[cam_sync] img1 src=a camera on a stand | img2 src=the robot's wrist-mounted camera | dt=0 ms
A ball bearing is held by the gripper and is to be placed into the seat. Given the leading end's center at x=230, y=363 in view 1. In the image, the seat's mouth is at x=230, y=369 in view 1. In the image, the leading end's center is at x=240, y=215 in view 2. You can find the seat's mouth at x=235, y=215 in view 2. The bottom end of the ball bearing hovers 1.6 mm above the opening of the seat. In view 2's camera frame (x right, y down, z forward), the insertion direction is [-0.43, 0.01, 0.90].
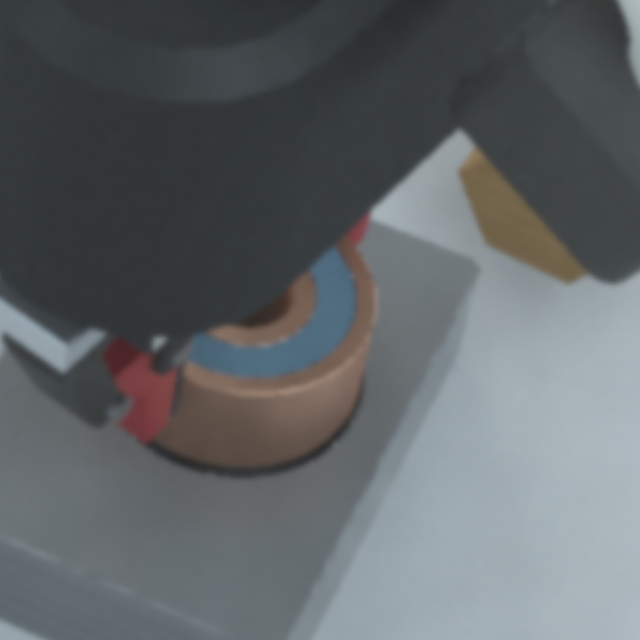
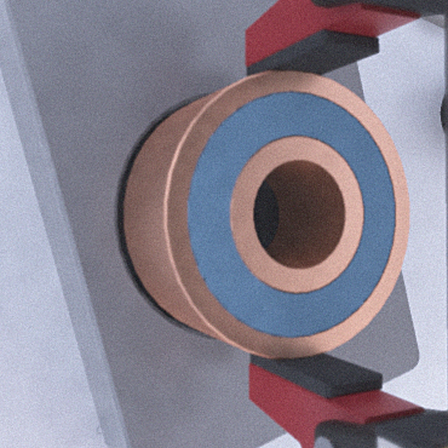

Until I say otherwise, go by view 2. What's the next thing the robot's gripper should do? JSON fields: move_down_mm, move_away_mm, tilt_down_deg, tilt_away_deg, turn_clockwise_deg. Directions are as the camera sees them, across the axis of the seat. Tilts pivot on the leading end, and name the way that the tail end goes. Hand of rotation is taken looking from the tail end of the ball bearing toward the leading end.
{"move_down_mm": 0.0, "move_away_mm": -0.1, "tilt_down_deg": 0, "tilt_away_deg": 0, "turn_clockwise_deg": 0}
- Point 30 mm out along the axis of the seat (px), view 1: x=250, y=257
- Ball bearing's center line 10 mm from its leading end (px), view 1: x=237, y=326
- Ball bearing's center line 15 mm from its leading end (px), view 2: x=284, y=214
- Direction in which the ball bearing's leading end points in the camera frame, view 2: [-0.43, 0.00, 0.90]
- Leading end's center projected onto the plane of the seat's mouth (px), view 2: x=236, y=215
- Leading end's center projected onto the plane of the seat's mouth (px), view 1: x=229, y=368
